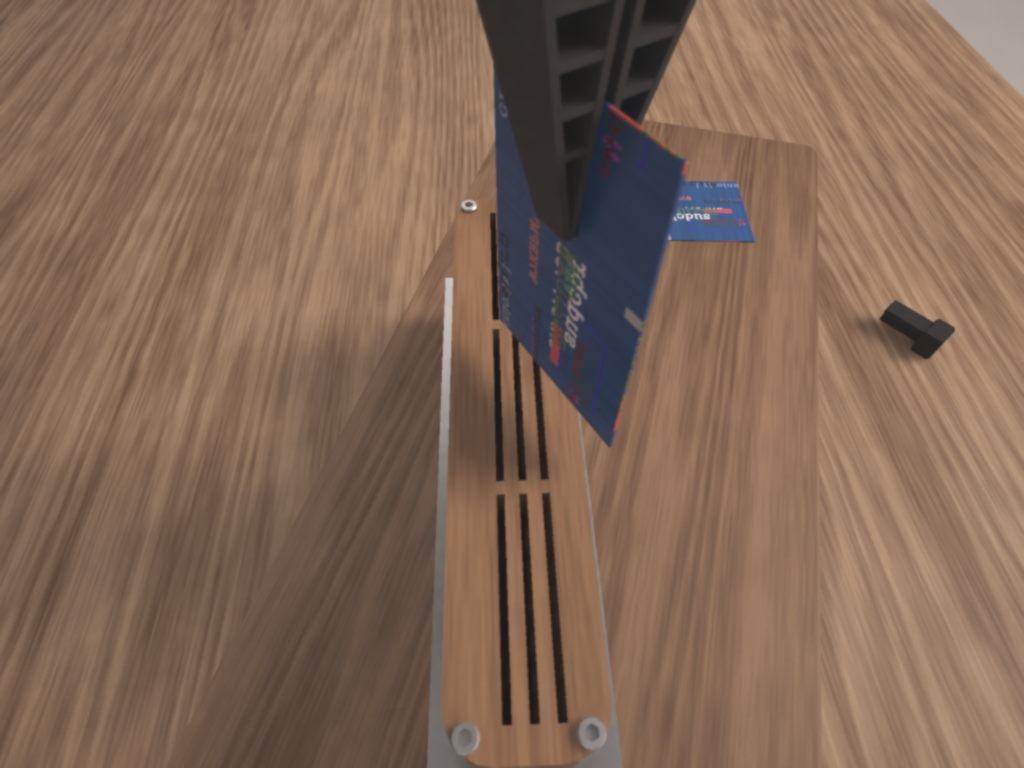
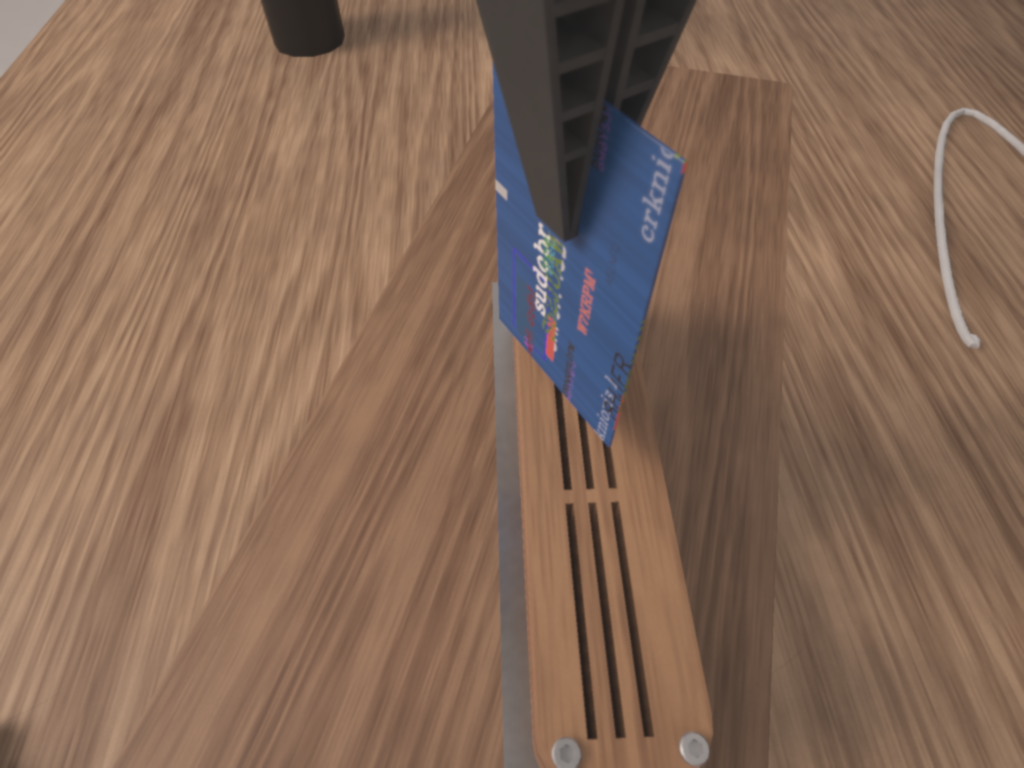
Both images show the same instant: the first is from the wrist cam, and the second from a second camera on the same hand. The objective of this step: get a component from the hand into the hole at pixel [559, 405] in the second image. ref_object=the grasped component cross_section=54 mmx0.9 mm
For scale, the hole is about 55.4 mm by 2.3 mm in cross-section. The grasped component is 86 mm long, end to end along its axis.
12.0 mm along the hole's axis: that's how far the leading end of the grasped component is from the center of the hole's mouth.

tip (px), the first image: [551, 378]
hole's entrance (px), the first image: [538, 397]
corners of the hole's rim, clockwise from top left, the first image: [530, 328], [536, 328], [548, 479], [540, 479]
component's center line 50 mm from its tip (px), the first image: [563, 244]
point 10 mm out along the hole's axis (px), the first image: [539, 377]
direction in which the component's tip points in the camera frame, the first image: [0.00, 0.58, 0.82]
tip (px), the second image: [550, 377]
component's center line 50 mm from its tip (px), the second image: [562, 243]
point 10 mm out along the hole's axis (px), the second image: [561, 386]
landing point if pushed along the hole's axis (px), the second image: [548, 401]
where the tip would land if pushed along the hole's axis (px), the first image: [549, 401]
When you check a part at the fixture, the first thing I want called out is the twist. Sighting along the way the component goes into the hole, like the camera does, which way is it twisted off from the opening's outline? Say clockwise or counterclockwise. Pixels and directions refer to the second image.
counterclockwise
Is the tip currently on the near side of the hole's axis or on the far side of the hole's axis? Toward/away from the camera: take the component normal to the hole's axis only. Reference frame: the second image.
far side
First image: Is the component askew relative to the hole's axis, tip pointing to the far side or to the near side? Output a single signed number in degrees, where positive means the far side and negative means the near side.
0
